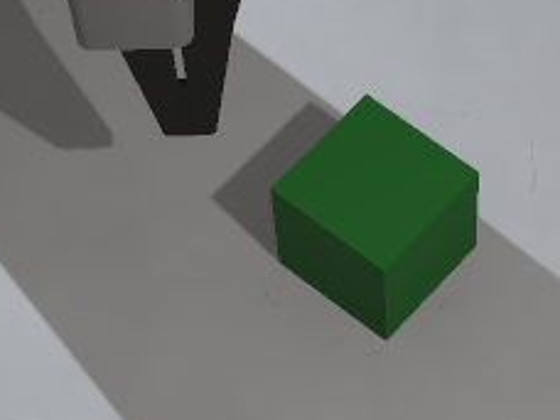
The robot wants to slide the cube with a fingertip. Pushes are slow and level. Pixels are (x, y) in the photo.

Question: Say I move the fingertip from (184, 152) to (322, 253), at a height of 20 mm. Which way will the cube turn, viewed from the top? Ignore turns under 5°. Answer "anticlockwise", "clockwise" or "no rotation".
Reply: anticlockwise

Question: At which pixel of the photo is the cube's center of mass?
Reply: (376, 218)

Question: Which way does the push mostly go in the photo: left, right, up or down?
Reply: right
